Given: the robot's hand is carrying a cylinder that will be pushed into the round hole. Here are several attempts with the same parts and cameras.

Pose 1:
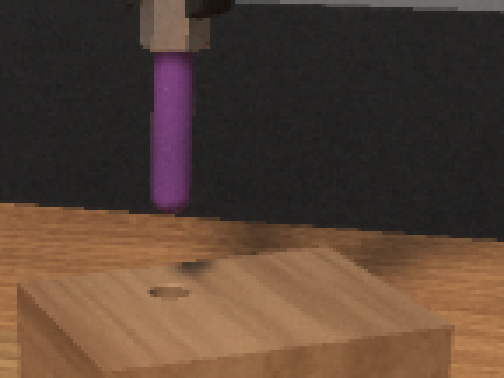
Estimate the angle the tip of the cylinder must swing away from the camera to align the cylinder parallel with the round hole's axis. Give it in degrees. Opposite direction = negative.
0
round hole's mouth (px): (169, 291)

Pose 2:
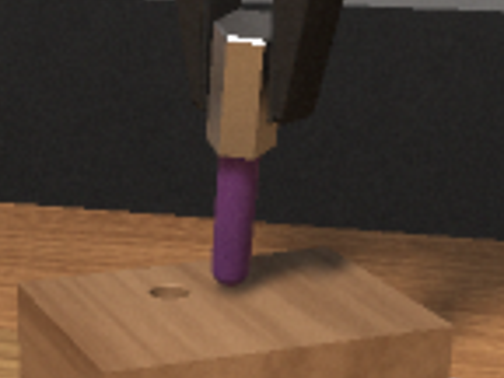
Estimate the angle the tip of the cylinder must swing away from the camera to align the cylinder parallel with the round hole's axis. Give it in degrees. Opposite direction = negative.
-18
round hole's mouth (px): (169, 291)

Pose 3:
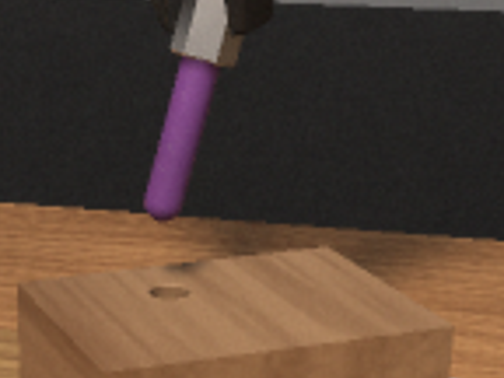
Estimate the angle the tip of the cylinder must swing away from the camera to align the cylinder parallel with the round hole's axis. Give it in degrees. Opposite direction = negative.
9
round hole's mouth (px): (169, 291)

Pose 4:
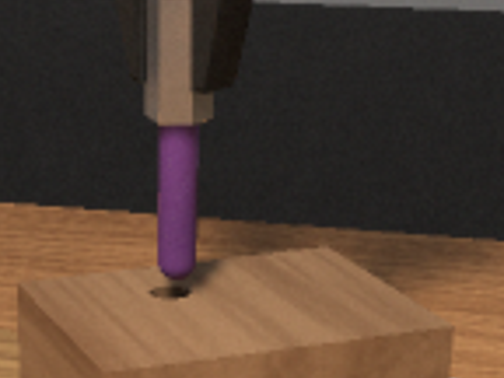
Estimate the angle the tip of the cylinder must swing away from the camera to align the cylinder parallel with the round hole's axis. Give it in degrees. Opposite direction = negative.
-1
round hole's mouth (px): (169, 291)
